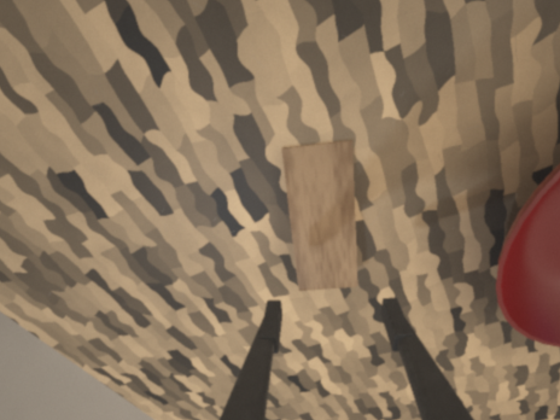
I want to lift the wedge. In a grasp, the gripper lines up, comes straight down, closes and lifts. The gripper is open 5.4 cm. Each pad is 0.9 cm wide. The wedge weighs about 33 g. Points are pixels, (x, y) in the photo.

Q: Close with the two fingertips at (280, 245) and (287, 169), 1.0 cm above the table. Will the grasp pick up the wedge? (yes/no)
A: no
